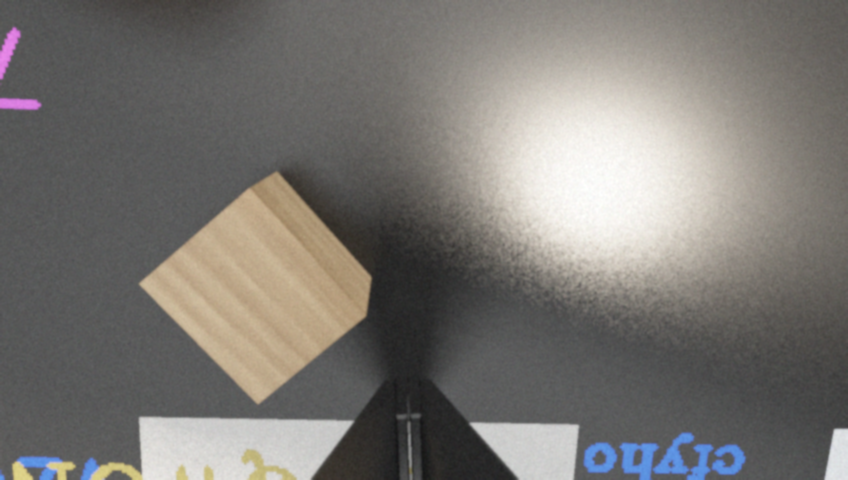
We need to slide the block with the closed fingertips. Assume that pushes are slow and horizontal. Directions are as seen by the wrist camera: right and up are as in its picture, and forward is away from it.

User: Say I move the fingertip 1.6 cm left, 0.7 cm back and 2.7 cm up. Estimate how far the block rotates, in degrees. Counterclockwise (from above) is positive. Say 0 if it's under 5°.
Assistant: 25

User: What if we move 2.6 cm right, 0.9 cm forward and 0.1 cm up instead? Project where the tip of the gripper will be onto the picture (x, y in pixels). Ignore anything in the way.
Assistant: (523, 391)

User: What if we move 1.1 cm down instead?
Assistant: (408, 458)
